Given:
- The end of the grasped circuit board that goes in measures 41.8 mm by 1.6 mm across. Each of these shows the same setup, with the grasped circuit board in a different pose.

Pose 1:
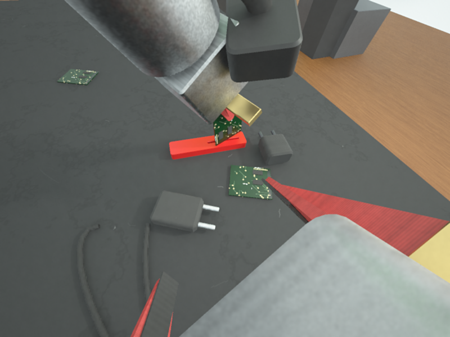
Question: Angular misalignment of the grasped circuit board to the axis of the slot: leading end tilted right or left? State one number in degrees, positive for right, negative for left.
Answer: 5

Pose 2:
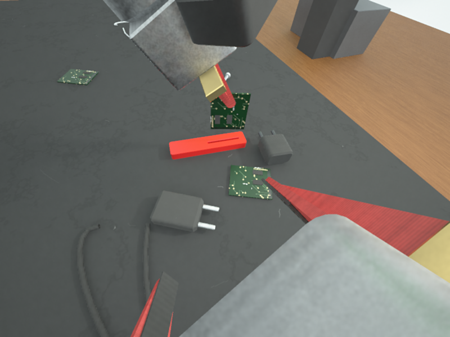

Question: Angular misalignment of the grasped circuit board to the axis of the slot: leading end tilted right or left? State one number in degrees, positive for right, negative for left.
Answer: 0

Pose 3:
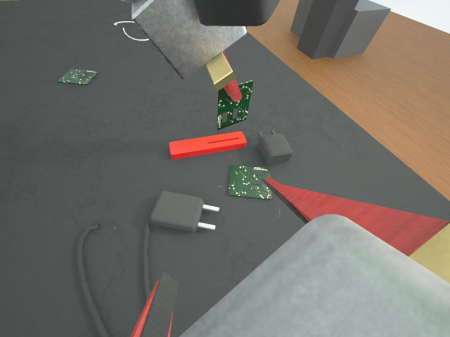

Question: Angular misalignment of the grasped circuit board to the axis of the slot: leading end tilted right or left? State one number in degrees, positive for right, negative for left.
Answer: 1

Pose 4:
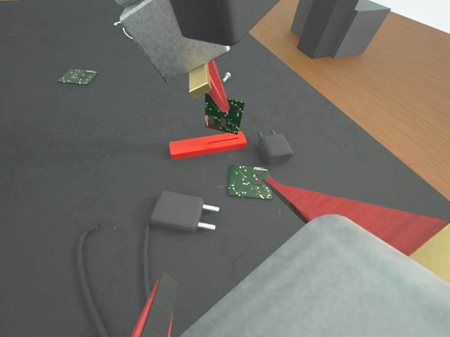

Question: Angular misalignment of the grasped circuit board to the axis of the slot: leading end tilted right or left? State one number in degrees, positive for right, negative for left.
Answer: -1

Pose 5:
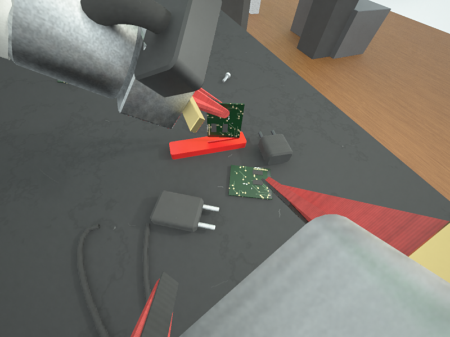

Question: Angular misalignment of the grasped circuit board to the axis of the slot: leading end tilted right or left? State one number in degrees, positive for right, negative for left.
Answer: 1

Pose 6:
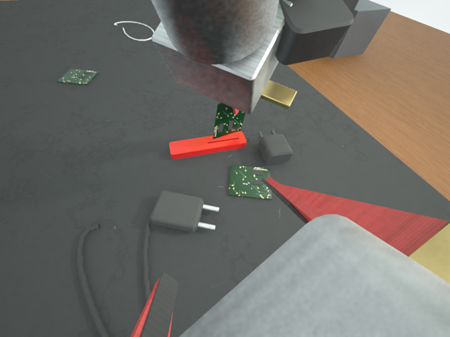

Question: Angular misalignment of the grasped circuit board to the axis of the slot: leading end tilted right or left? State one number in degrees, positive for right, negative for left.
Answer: -5

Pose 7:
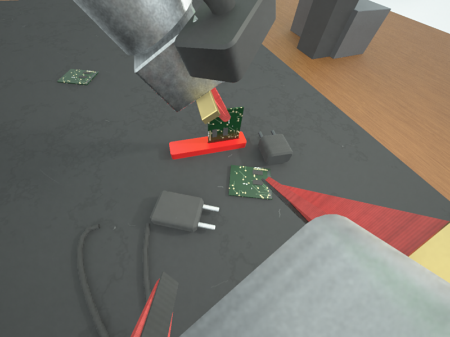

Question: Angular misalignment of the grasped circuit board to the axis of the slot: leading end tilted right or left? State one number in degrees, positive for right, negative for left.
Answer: 0

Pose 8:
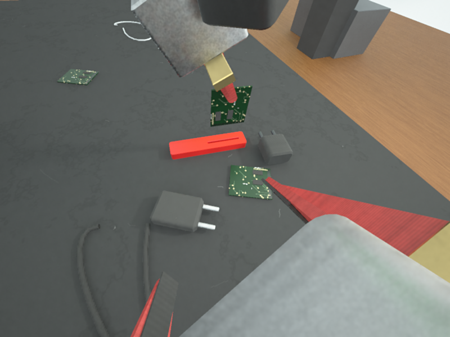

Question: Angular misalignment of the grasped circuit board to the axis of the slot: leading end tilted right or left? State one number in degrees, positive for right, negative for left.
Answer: -1
